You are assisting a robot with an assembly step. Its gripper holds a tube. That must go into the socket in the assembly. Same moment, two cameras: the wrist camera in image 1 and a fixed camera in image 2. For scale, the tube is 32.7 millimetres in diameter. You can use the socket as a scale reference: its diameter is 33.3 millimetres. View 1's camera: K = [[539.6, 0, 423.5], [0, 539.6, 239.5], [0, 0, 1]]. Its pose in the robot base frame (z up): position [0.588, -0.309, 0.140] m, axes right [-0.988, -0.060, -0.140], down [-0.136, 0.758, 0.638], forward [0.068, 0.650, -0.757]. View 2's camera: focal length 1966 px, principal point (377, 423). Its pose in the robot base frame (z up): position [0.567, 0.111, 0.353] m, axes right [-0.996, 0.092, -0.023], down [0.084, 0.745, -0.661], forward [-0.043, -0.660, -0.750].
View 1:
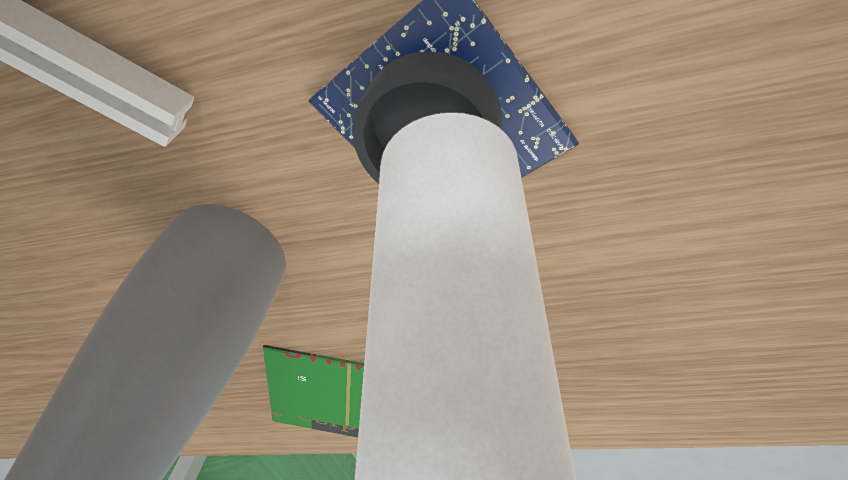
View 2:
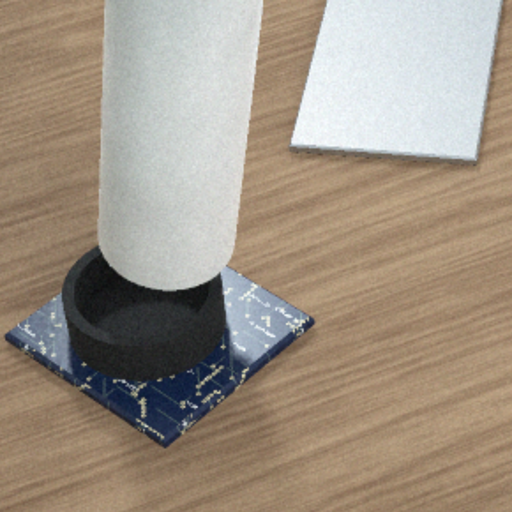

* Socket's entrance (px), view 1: (425, 142)
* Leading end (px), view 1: (449, 170)
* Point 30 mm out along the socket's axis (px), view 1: (407, 211)
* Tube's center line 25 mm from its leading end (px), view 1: (452, 249)
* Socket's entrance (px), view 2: (141, 287)
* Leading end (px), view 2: (166, 236)
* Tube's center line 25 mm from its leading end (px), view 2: (171, 166)
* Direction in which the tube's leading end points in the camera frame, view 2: [-0.13, 0.57, 0.81]
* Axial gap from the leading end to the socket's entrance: 14.5 mm
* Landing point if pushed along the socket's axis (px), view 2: (172, 280)
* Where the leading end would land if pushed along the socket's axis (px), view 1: (455, 140)
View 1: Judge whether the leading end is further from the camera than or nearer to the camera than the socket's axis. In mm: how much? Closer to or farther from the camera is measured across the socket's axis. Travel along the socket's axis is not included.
2.7 mm nearer
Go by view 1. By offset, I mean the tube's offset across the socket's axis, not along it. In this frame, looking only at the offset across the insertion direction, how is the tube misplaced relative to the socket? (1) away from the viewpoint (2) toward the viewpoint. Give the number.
2
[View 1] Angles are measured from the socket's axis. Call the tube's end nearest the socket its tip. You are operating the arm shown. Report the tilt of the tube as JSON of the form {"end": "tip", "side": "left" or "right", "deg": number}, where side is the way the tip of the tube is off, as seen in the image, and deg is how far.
{"end": "tip", "side": "left", "deg": 9}
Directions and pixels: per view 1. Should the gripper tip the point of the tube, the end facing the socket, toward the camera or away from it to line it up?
Away from it
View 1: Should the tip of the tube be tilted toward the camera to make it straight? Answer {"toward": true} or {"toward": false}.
{"toward": false}
